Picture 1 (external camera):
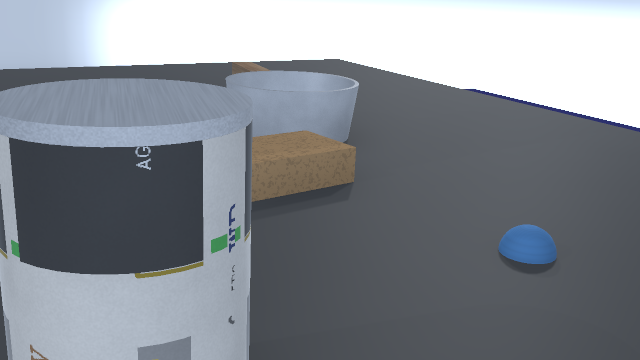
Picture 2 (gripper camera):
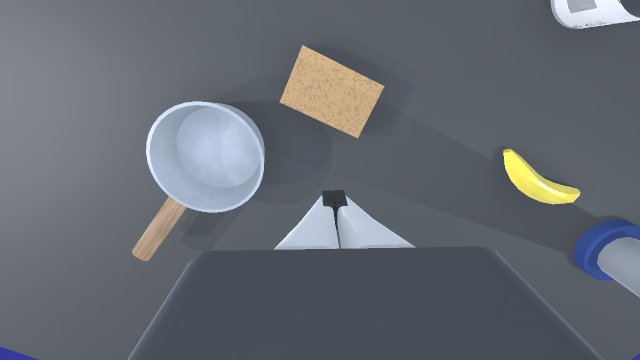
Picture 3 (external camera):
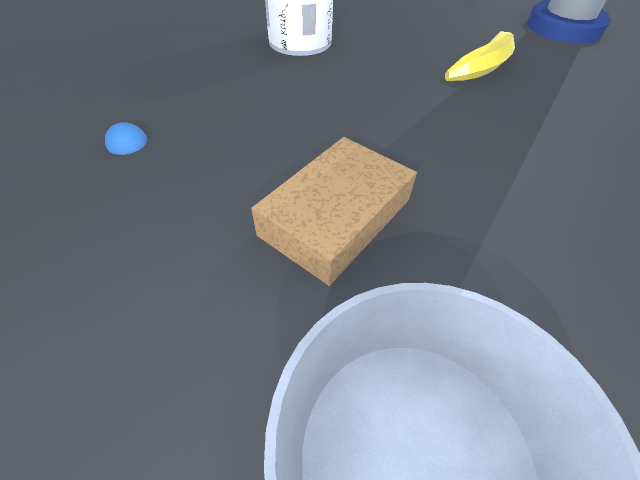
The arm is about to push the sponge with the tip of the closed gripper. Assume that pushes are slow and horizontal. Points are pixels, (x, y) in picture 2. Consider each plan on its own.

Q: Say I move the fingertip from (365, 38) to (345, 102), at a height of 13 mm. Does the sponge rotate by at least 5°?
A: Yes

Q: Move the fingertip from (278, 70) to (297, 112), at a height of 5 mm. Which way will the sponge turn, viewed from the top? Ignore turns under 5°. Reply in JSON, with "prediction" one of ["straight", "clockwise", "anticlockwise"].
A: {"prediction": "anticlockwise"}

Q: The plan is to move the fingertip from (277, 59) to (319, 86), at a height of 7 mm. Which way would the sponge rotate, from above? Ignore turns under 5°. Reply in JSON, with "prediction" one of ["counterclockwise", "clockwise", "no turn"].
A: {"prediction": "no turn"}

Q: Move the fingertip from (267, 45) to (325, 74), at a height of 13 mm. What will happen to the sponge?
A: It slides, and turns clockwise by about 15° (seen from above).

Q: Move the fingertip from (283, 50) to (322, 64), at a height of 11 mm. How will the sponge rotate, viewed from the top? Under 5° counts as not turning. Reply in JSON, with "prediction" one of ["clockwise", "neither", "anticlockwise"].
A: {"prediction": "clockwise"}

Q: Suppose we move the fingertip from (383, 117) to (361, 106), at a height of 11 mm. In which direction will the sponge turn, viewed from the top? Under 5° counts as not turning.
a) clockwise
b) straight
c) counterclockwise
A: b
